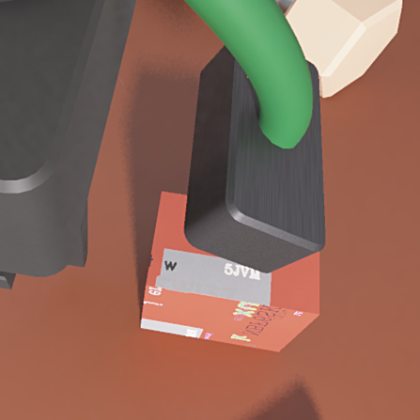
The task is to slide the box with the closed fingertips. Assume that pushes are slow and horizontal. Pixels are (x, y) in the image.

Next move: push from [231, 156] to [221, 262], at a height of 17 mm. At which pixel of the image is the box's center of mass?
[223, 275]

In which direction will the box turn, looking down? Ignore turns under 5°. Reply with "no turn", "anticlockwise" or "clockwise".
no turn
